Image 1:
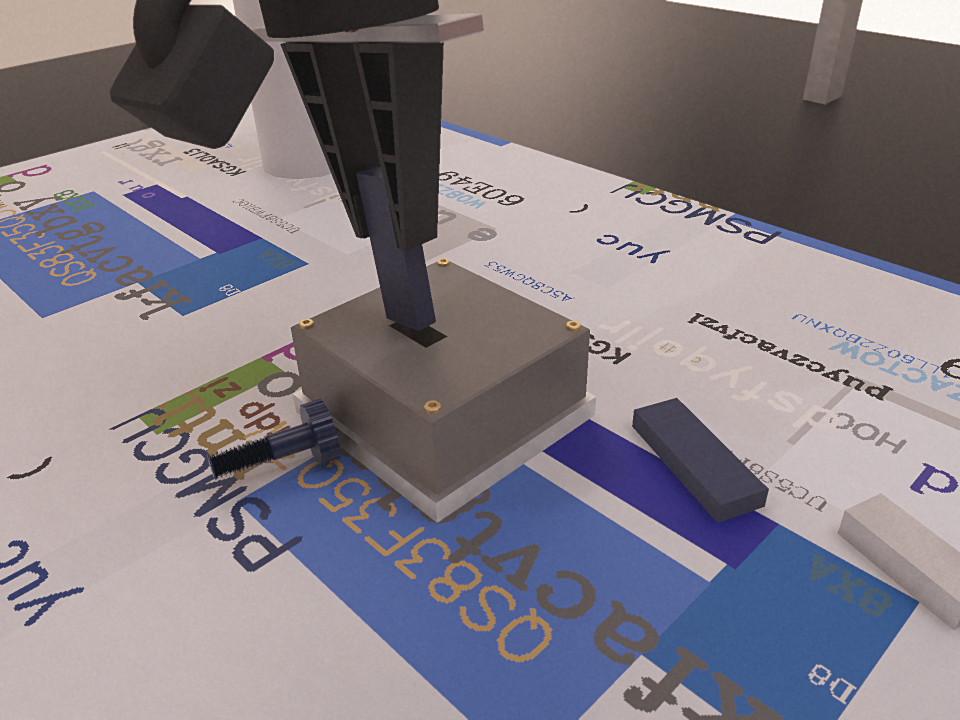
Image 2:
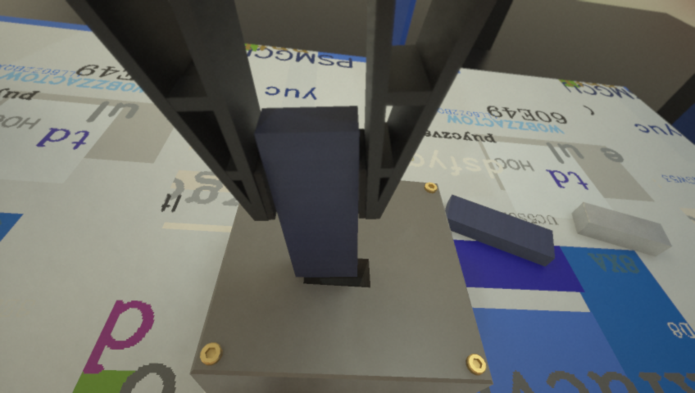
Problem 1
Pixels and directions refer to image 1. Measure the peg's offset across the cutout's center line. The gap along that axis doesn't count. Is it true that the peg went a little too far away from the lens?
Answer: Yes
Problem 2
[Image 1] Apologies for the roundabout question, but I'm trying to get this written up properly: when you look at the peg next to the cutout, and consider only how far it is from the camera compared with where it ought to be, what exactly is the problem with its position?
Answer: It's too far from the camera
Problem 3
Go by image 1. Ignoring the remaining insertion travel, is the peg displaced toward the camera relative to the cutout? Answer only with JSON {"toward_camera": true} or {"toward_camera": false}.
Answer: {"toward_camera": false}
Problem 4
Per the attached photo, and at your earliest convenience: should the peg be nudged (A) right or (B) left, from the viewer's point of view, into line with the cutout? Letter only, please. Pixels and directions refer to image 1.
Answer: A
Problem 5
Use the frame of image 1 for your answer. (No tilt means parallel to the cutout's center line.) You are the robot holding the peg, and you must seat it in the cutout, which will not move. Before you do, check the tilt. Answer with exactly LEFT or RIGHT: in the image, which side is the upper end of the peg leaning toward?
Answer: LEFT
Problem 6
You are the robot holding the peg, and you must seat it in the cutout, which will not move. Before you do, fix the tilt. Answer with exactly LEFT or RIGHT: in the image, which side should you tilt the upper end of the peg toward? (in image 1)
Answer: RIGHT
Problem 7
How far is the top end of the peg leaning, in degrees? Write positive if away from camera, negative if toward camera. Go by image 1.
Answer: +7°
